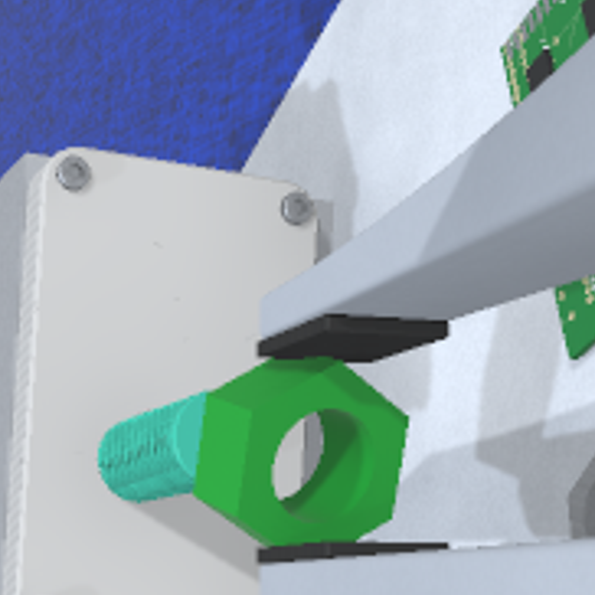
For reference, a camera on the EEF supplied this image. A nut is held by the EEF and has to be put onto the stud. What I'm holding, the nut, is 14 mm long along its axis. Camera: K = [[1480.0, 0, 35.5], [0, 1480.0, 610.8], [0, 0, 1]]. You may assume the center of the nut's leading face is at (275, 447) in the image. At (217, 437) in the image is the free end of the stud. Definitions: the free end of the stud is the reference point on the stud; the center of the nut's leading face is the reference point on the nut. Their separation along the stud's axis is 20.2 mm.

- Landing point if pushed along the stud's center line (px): (220, 460)
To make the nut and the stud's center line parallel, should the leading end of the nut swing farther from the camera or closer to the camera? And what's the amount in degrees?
0.9 deg farther
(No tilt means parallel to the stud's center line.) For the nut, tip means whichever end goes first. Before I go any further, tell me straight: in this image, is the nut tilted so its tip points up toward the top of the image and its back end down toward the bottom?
Yes
